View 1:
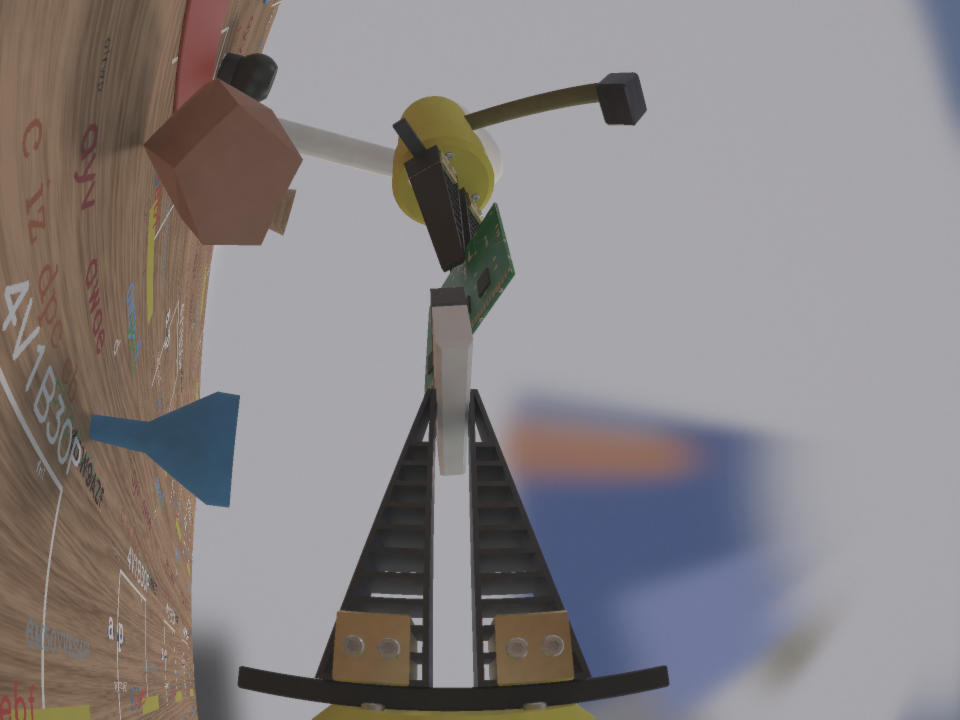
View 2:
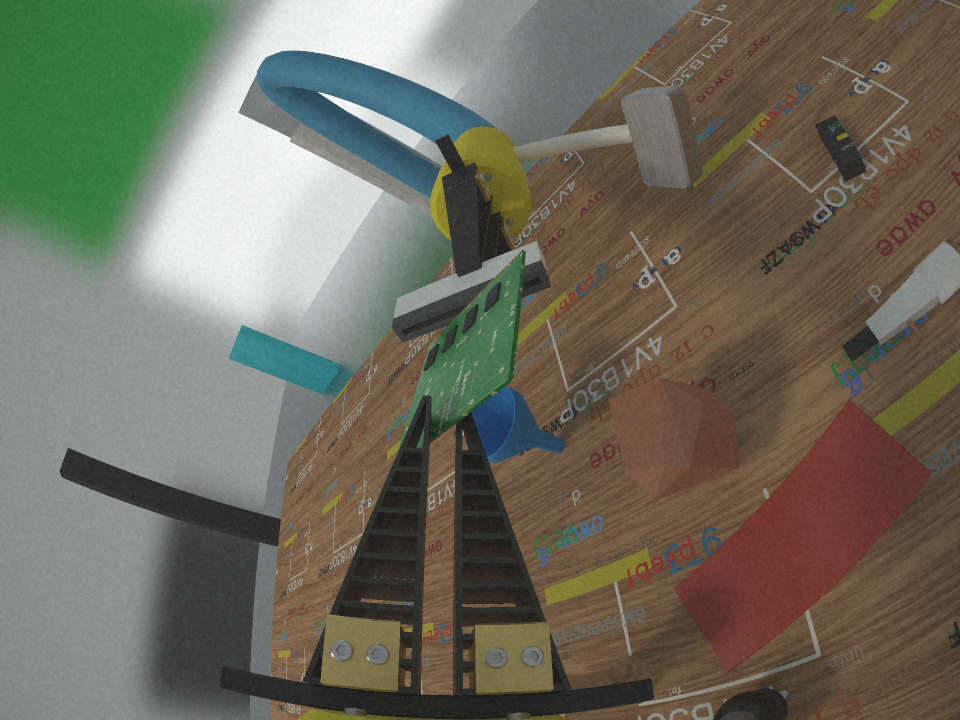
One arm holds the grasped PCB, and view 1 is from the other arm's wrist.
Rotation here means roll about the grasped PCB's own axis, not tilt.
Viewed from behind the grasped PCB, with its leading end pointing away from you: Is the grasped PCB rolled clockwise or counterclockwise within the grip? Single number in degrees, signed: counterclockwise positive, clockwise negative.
-32
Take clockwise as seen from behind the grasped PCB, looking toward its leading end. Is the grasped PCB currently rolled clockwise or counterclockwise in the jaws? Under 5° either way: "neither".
Clockwise
